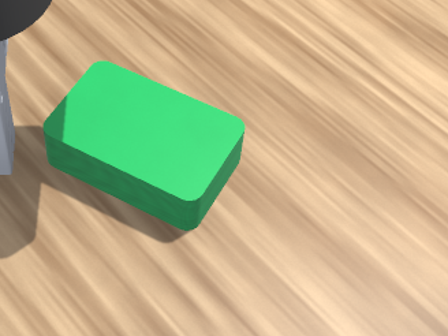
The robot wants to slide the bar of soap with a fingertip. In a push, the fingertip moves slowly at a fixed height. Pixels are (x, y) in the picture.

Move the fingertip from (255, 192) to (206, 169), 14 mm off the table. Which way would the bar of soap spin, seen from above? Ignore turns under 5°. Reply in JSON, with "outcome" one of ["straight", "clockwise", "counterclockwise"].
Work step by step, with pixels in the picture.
In the picture, it goes mostly left.
The center of mass is at (143, 142).
The push's line passes through the center of mass.
Pushing left, through the center of mass, slides it with almost no turn.
Answer: {"outcome": "straight"}
